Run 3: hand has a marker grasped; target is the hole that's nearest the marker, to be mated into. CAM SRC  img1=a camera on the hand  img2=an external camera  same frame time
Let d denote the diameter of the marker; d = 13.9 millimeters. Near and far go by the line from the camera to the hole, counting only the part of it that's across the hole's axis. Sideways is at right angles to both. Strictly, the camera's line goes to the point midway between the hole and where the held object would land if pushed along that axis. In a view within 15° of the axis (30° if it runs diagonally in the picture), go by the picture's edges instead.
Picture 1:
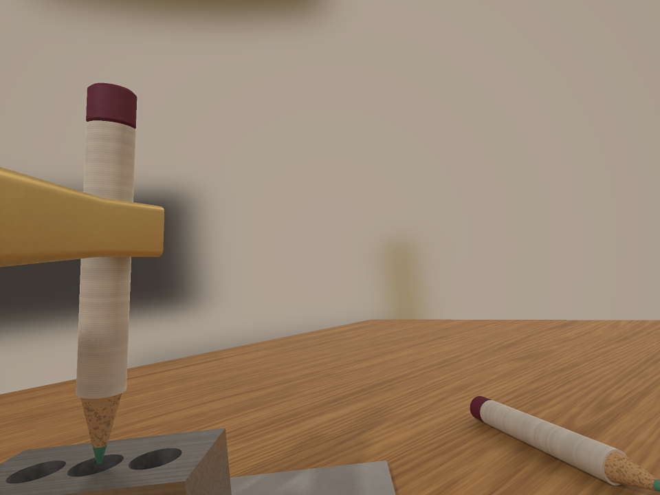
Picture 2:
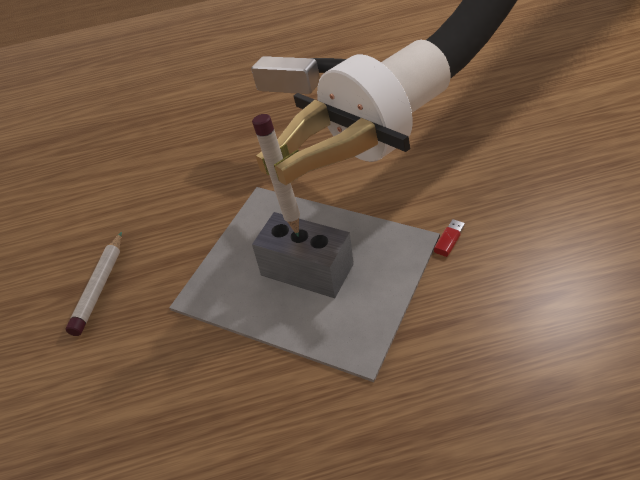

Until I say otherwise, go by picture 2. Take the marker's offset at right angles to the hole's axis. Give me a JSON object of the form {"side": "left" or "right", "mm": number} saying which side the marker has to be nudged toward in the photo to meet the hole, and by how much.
{"side": "right", "mm": 0.9}
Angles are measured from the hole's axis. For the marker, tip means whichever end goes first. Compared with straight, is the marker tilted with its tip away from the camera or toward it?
It's tilted with its tip toward the camera.
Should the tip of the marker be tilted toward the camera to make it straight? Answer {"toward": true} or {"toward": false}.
{"toward": false}
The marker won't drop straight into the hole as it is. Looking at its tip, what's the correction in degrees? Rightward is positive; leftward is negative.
-5°
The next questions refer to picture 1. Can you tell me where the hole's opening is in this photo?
(96, 464)
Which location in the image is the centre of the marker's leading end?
(99, 462)
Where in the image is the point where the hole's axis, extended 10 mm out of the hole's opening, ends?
(93, 431)
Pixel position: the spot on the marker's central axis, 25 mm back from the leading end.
(102, 382)
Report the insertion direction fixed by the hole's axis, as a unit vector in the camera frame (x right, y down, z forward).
[0.11, 0.99, -0.08]
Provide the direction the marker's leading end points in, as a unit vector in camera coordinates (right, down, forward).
[-0.03, 1.00, -0.01]
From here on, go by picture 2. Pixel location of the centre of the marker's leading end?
(298, 236)
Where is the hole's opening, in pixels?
(299, 236)
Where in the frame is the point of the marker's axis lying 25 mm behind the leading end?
(291, 213)
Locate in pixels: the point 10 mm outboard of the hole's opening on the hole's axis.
(297, 228)
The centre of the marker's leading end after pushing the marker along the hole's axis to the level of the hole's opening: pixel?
(298, 236)
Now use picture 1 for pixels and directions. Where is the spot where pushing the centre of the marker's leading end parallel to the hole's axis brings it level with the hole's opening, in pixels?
(99, 463)
